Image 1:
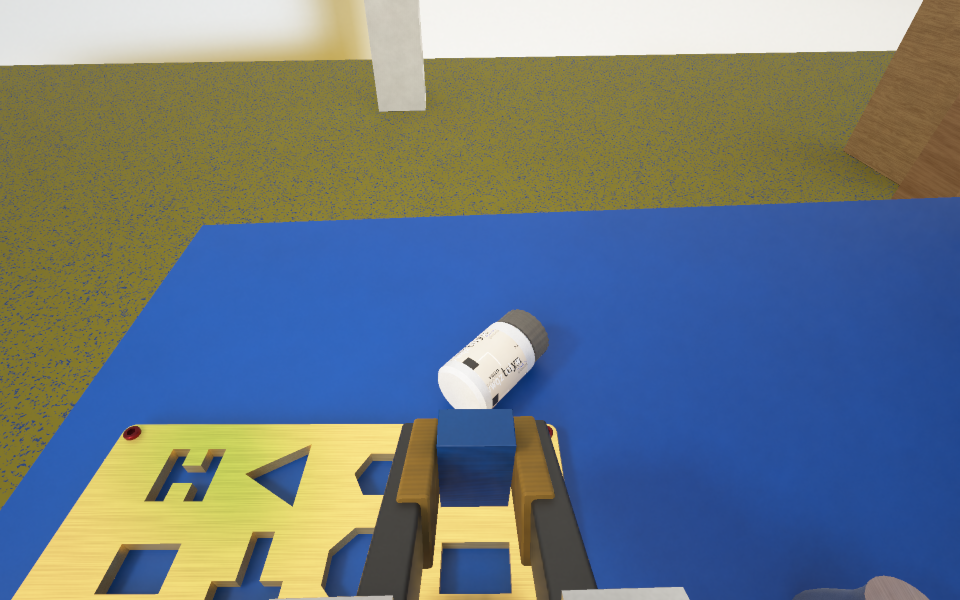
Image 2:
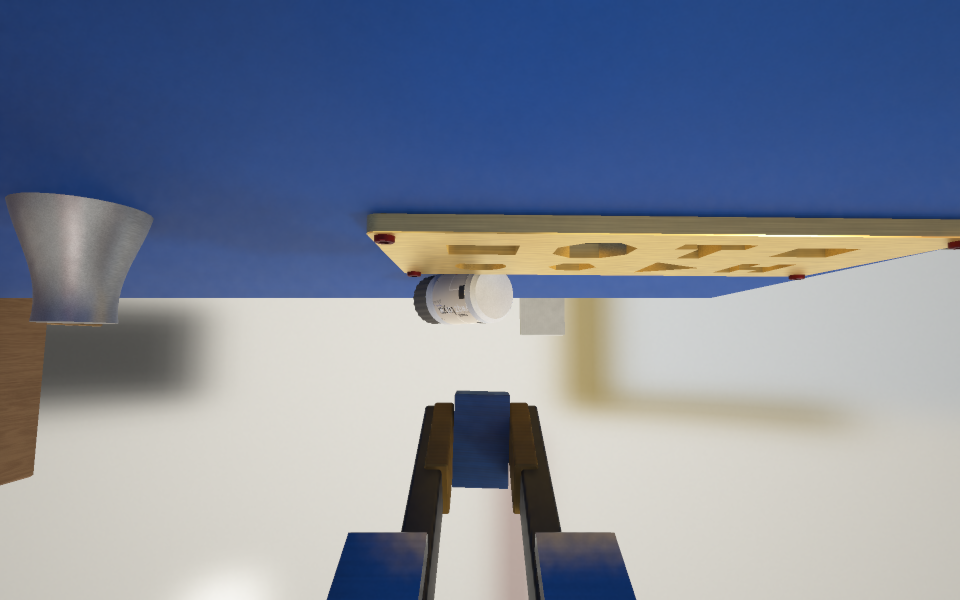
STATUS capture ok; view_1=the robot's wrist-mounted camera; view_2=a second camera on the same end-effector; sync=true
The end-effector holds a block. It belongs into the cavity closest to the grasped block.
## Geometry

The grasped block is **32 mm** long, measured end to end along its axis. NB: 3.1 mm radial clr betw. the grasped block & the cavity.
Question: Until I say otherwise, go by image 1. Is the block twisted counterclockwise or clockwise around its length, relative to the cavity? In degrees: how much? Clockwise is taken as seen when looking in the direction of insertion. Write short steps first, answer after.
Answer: Across its tip, its midline runs from (441, 489) to (506, 488)
Matched to the cavity, that would run from (441, 488) to (506, 489)
So it's rolled about 1° counterclockwise
So: counterclockwise, 1°
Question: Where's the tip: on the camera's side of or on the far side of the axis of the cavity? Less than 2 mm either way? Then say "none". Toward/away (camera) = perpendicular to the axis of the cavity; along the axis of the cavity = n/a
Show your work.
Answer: Image 1: tip at (474, 488), cavity at (475, 567)
Image 2: tip at (482, 392), cavity at (482, 250)
Let g be the gap along the axis, d the offset away from image 1's camera, and s the offset to the right in image 1
s ≈ -0.3 mm
In image 1 it looks 20.0 mm out along the axis: 0.33 g + 0.94 d = 20.0
In image 2 it looks 51.2 mm out along the axis: 0.98 g + 0.2 d = 51.2
Solving: g = 51.6 mm, d = 3.2 mm
So: far side
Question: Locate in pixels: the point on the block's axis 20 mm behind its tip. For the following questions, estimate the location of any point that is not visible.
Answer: (475, 452)
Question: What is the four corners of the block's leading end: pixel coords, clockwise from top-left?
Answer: (442, 472), (505, 471), (508, 506), (440, 507)
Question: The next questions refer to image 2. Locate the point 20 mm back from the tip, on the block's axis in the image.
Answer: (480, 449)
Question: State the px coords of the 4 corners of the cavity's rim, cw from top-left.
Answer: (445, 244), (520, 245), (515, 254), (448, 254)
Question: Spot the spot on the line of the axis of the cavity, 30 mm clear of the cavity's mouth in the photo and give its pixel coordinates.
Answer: (482, 332)
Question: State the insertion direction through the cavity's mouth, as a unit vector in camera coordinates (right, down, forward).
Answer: [0.01, -1.00, 0.09]
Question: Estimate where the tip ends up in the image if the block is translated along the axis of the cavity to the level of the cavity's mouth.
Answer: (483, 251)
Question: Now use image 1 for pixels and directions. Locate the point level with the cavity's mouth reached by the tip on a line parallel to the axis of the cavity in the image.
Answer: (474, 557)
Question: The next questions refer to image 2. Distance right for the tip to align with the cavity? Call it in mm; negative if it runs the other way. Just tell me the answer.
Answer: -0.2
